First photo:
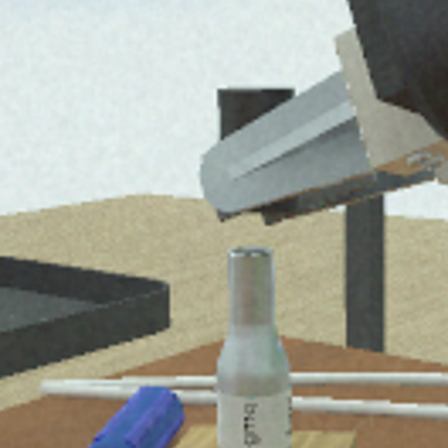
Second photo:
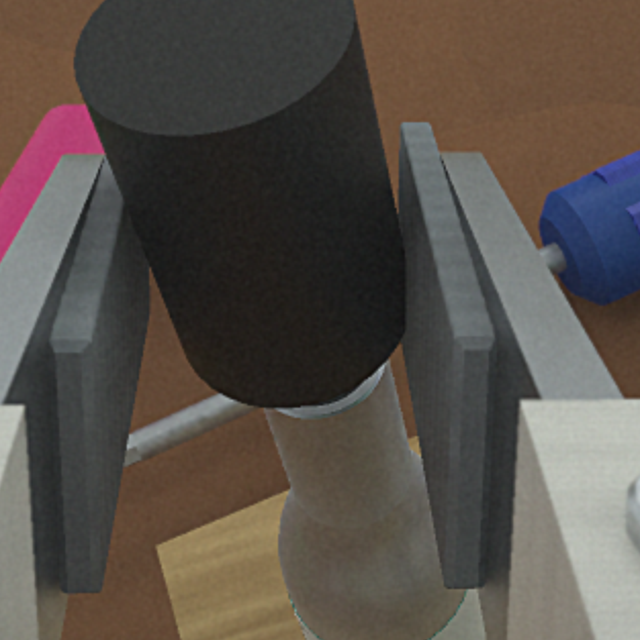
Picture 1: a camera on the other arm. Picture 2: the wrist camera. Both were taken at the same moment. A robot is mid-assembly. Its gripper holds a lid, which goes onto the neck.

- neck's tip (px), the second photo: (318, 357)
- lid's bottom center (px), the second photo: (295, 306)
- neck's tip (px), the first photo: (250, 250)
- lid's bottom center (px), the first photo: (258, 208)
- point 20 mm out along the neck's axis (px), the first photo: (248, 165)
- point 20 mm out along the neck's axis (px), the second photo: (270, 191)
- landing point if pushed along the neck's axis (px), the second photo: (318, 383)
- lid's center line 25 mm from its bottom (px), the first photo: (256, 100)

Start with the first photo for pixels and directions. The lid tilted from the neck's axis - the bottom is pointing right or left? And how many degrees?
0 degrees
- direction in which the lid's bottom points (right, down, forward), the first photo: [0.02, 0.98, 0.19]
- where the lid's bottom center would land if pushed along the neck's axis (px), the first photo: (259, 251)

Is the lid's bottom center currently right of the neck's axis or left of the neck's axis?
right

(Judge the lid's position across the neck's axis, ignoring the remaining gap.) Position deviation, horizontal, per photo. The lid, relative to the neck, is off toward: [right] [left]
Right

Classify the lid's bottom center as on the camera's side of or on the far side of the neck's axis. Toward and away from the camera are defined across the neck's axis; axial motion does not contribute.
camera's side
